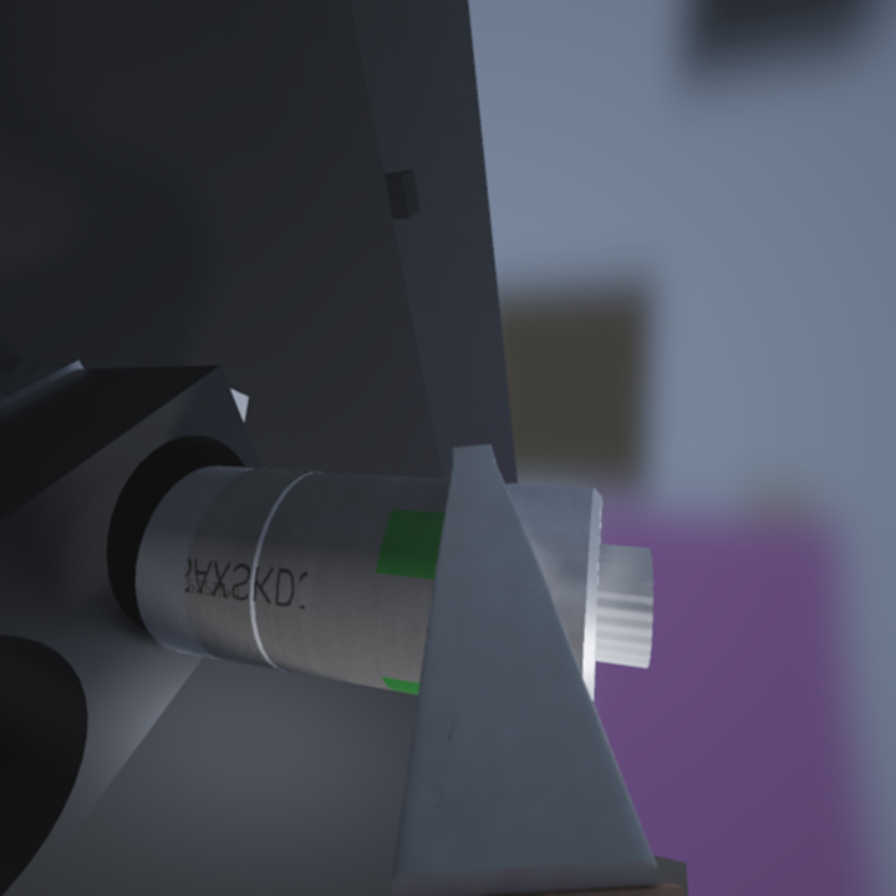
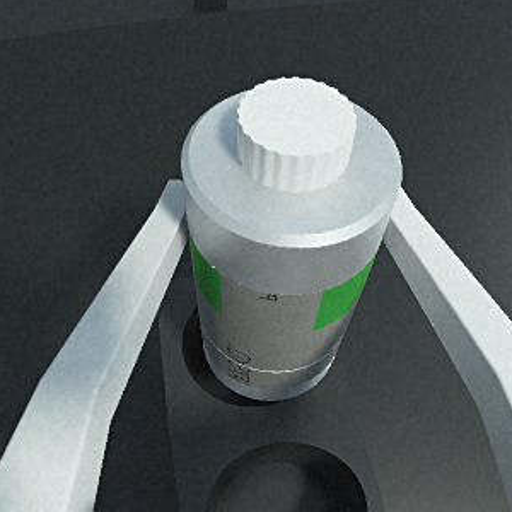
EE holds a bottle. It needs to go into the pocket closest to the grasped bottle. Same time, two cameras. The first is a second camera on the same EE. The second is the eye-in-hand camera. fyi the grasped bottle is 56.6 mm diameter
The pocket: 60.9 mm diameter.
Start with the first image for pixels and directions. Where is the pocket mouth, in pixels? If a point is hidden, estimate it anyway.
(194, 533)
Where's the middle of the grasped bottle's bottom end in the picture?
(205, 556)
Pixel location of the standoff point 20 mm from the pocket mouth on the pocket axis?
(249, 538)
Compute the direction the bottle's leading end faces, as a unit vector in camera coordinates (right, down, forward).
[-0.96, -0.04, 0.28]
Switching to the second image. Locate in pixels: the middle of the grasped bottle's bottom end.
(269, 341)
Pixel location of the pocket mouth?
(251, 341)
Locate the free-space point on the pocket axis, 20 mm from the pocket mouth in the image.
(251, 323)
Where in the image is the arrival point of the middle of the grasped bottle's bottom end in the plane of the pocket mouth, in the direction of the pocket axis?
(269, 343)
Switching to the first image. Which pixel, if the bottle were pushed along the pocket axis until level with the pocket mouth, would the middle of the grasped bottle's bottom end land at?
(200, 555)
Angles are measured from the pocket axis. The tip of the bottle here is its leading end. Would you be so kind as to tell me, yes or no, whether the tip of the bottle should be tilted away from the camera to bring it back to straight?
Yes
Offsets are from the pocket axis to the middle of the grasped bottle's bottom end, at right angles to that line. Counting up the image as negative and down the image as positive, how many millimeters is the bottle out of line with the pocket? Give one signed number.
+6.6 mm
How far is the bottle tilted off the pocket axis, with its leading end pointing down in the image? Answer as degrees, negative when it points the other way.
0
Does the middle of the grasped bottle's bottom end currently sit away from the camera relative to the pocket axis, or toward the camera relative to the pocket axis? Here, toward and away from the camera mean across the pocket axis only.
Away
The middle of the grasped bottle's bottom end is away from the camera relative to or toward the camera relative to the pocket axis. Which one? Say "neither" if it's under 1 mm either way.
Away
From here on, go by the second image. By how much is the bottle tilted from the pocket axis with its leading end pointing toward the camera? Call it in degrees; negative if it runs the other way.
1
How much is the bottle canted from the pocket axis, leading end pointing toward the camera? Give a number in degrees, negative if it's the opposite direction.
1
